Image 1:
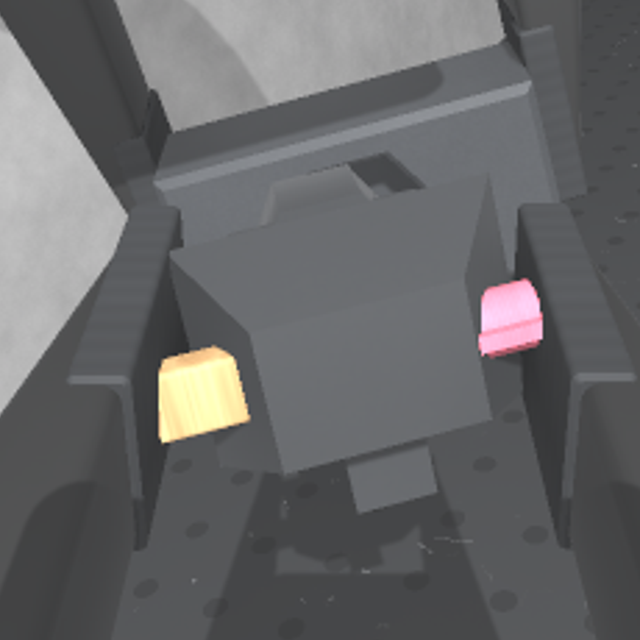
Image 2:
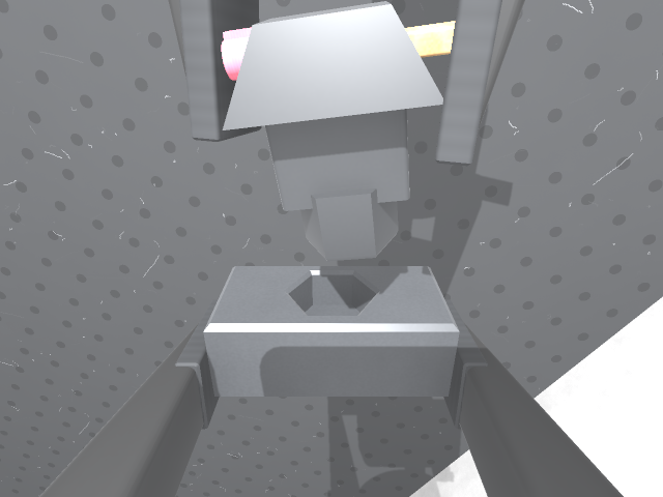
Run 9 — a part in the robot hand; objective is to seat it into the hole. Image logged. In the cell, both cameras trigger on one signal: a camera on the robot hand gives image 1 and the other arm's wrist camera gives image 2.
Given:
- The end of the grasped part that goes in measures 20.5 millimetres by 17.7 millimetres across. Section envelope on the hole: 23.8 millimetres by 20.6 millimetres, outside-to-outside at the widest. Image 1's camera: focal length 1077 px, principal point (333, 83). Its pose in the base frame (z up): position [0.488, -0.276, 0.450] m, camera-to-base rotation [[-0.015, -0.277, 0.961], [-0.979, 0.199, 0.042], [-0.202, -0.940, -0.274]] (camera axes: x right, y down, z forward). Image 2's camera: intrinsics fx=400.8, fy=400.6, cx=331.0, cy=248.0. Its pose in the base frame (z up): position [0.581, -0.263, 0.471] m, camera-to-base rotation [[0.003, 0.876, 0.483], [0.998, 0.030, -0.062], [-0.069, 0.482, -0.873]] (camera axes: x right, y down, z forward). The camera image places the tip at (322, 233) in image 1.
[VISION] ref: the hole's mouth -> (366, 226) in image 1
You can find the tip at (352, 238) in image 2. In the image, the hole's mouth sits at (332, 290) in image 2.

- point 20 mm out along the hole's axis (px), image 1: (373, 291)
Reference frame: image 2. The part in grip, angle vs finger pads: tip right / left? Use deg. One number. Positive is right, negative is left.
8
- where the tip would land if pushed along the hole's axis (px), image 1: (320, 172)
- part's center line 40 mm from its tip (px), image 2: (327, 36)
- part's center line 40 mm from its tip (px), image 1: (367, 361)
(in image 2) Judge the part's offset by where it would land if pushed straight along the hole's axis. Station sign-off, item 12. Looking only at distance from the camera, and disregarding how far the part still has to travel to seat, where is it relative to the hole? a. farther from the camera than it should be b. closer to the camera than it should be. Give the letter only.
b
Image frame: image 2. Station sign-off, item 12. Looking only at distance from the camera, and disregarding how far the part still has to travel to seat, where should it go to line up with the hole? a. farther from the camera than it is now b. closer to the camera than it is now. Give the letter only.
a
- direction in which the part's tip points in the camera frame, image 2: [0.13, 0.83, 0.54]
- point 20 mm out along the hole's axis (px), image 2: (332, 221)
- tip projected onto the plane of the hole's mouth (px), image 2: (350, 314)
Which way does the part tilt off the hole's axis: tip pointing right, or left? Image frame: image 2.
right
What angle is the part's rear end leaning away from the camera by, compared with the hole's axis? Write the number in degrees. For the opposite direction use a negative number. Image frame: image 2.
-7
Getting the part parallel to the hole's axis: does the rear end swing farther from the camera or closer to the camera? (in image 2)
farther
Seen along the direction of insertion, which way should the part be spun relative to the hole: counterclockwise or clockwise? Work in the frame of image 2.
It should be spun counterclockwise.
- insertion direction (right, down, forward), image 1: [-0.03, -0.32, 0.95]
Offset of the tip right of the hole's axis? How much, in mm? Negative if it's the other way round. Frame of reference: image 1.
-6
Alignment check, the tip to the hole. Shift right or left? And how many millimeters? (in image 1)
right, 6 mm
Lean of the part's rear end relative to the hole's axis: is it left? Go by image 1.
no
